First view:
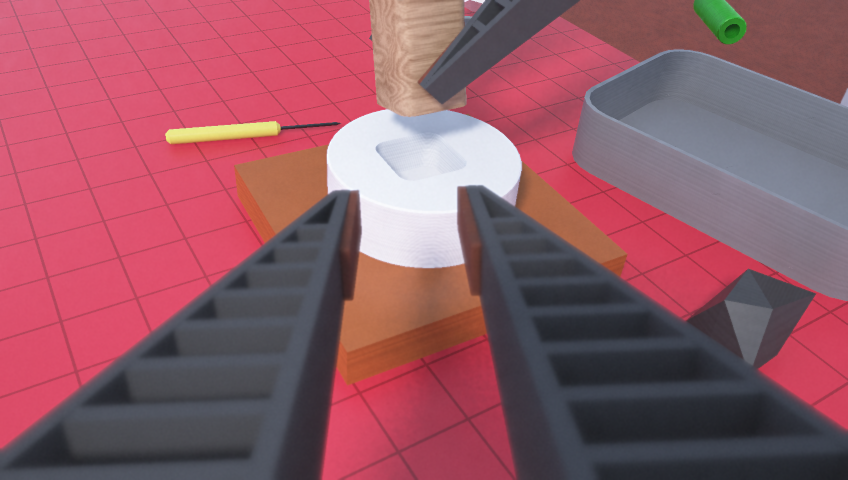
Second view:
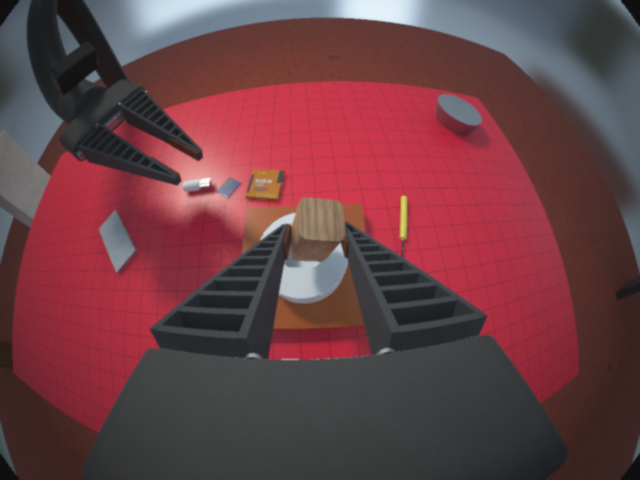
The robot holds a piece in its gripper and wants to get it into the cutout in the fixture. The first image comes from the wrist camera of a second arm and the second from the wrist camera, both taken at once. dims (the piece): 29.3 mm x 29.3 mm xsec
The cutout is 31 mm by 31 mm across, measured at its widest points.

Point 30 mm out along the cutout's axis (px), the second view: [299, 236]
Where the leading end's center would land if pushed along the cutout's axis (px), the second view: [309, 252]
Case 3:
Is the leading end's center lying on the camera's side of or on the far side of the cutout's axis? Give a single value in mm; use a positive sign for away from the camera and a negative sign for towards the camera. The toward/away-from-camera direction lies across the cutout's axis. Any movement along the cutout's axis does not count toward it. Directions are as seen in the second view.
-3
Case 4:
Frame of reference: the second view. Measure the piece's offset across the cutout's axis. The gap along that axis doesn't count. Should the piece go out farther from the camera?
Yes
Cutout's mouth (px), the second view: [301, 250]
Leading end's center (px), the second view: [308, 243]
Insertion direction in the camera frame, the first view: [-0.07, 0.78, 0.63]
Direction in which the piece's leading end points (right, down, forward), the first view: [0.05, 0.89, 0.44]
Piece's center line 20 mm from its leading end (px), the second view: [314, 233]
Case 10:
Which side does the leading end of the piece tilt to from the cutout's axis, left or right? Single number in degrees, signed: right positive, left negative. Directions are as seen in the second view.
-14
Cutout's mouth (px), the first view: [420, 155]
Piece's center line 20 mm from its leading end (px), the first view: [418, 52]
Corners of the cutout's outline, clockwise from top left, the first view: [370, 144], [434, 130], [472, 166], [404, 183]
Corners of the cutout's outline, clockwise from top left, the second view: [284, 234], [319, 233], [320, 266], [283, 267]
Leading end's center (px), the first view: [421, 103]
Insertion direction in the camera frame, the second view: [0.00, 0.39, 0.92]
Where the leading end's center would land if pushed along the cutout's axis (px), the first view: [418, 146]
